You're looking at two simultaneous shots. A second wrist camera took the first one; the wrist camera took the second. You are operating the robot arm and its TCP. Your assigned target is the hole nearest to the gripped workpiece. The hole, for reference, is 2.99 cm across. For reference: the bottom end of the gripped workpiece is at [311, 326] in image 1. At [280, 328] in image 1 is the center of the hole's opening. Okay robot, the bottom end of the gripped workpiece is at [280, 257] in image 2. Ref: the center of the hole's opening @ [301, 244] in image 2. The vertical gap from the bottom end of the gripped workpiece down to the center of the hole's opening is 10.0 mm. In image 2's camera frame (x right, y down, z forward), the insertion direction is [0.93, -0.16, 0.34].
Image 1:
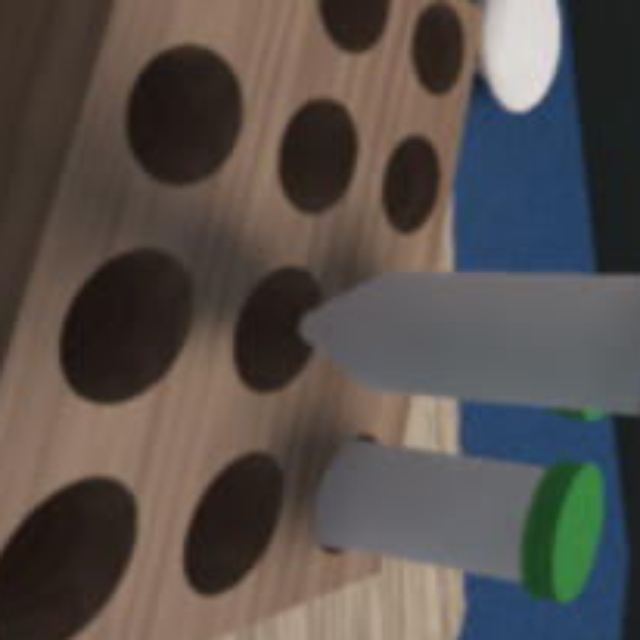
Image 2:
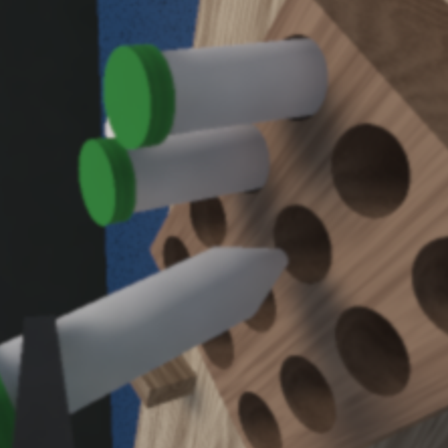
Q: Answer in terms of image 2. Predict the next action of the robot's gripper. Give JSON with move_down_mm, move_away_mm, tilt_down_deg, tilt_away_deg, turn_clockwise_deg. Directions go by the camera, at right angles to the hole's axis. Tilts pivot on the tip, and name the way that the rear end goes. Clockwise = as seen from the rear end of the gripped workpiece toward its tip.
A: {"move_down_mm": -3.0, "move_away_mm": -0.5, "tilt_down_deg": -10, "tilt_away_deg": 1, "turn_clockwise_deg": 0}
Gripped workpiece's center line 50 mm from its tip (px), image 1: [486, 335]
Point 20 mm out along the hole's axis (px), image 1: [353, 337]
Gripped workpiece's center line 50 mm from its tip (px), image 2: [169, 312]
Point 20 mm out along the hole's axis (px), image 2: [256, 254]
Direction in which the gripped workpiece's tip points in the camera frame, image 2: [0.87, -0.32, 0.38]
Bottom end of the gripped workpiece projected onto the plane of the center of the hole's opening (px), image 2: [302, 252]
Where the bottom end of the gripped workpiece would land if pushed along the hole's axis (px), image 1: [275, 321]
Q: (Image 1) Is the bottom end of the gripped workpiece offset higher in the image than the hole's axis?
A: Yes
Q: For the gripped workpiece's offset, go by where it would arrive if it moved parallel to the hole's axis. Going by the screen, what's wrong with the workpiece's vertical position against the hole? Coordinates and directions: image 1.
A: It's high
